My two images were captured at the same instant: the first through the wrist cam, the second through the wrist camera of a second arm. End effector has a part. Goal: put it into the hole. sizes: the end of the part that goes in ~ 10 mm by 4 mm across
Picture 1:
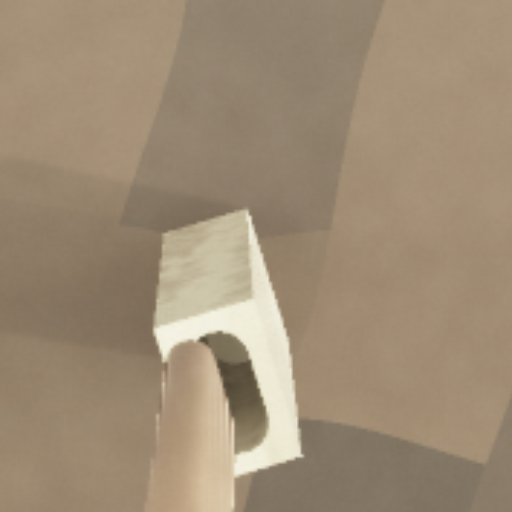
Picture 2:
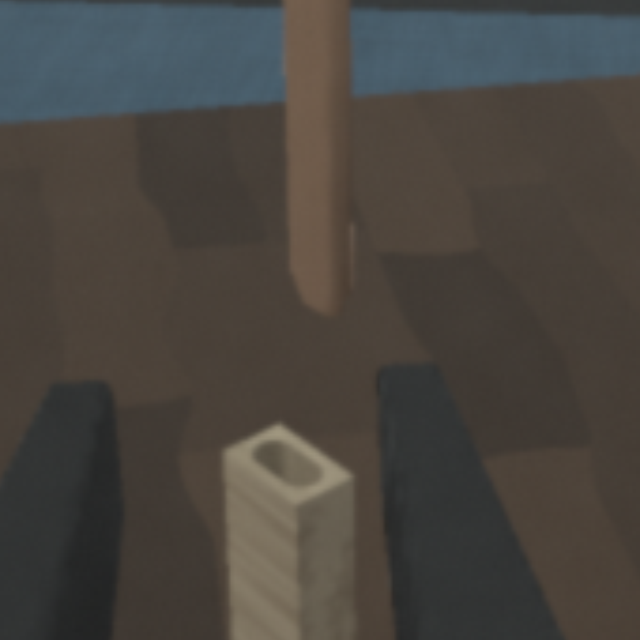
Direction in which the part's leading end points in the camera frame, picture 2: [0.01, 0.94, 0.35]
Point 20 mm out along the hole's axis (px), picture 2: [283, 331]
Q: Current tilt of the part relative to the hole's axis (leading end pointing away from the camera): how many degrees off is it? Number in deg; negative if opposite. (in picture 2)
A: -2
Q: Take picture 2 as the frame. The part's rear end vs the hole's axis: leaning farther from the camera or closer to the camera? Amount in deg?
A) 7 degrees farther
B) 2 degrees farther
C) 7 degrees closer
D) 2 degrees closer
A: B
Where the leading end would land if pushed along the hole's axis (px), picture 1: [203, 312]
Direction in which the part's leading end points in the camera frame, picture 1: [-0.02, -0.16, 0.99]
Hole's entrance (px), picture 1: [228, 392]
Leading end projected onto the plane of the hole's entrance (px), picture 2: [325, 491]
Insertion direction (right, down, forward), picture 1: [-0.04, -0.13, 0.99]
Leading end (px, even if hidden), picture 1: [201, 385]
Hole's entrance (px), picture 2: [287, 463]
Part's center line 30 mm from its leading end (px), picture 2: [317, 75]
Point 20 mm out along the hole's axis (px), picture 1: [229, 451]
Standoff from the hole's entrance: 27.2 mm
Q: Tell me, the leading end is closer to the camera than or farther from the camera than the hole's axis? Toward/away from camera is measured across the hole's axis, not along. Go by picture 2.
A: Closer
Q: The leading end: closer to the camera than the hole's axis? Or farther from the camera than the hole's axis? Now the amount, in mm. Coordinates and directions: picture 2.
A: Closer, 6.3 mm
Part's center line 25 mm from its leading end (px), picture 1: [193, 483]
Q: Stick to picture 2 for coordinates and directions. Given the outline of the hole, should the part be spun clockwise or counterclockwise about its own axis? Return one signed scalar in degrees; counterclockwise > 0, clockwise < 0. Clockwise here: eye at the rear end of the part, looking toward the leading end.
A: 1
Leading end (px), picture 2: [321, 306]
